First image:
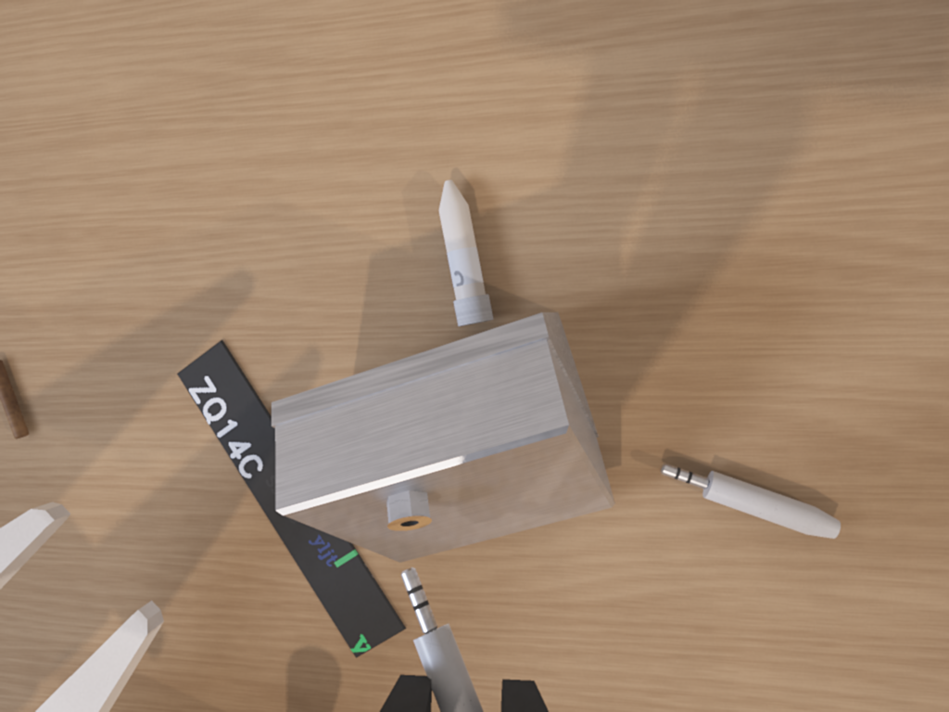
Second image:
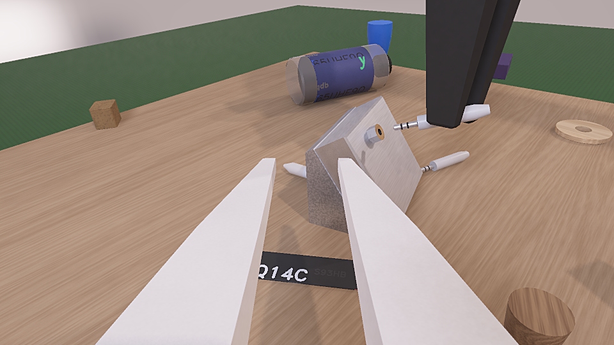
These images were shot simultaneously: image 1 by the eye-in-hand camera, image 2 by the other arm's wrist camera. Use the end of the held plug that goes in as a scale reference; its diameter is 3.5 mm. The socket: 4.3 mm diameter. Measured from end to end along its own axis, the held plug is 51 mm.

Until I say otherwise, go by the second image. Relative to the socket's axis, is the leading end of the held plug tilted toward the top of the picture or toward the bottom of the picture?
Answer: up
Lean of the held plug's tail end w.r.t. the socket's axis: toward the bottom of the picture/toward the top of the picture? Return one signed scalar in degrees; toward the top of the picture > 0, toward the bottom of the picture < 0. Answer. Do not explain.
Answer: -11
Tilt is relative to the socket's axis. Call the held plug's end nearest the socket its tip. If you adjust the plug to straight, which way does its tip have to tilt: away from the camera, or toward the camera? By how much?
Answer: Away from the camera, 14 degrees
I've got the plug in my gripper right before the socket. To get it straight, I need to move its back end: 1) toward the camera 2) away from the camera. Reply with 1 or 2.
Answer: 1
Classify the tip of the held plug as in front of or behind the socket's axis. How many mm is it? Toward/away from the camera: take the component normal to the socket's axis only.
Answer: in front, 2 mm
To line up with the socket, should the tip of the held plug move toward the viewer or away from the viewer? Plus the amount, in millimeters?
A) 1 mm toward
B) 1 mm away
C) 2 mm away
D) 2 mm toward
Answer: C
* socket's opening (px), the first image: [409, 523]
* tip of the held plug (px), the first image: [407, 569]
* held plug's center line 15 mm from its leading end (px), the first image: [432, 636]
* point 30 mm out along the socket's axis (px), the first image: [425, 665]
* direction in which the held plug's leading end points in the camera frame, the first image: [-0.40, -0.86, 0.31]
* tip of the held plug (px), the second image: [393, 128]
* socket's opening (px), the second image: [379, 131]
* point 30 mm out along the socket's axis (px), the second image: [426, 113]
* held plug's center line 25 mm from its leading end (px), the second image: [438, 119]
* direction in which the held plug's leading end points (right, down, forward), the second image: [-0.91, 0.15, 0.39]
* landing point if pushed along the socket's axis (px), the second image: [379, 133]
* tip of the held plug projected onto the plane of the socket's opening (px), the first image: [402, 526]
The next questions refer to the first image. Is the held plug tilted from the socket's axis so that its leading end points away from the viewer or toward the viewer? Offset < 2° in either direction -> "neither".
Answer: toward
